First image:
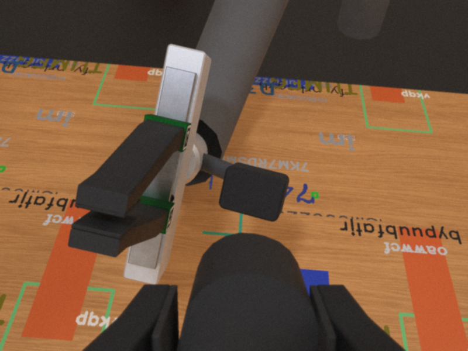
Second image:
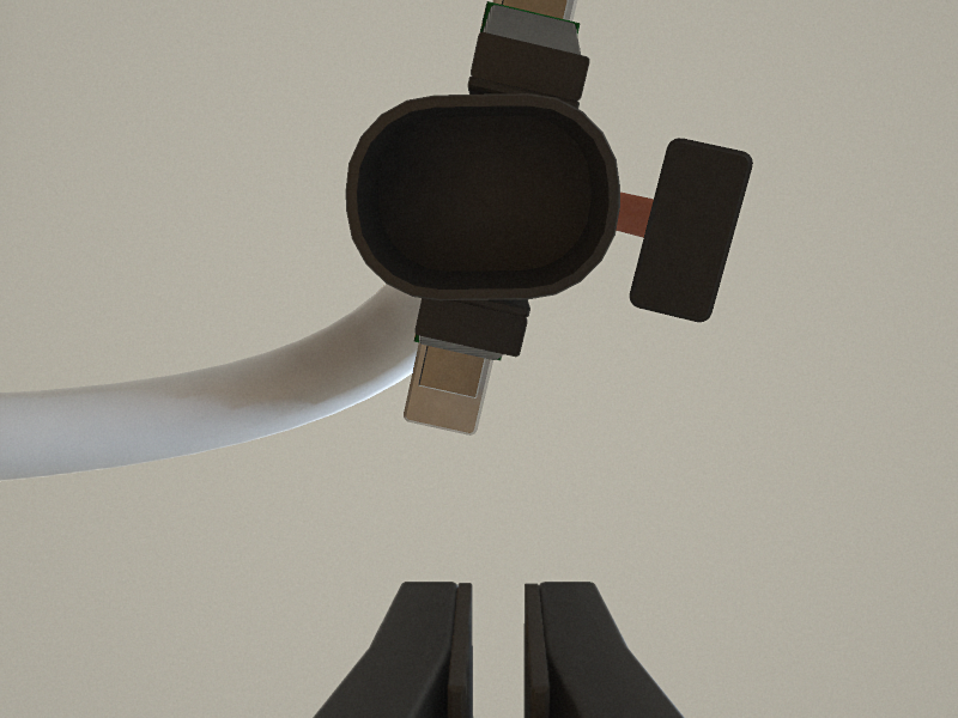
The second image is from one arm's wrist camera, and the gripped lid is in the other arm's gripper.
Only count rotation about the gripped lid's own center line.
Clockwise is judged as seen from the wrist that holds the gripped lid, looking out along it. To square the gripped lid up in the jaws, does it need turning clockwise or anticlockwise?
anticlockwise
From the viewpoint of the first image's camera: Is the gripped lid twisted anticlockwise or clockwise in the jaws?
clockwise
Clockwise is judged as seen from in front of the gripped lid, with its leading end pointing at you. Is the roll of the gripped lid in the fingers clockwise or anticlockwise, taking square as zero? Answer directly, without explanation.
anticlockwise
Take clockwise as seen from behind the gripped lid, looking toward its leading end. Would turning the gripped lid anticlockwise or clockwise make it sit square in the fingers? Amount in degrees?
14 degrees anticlockwise
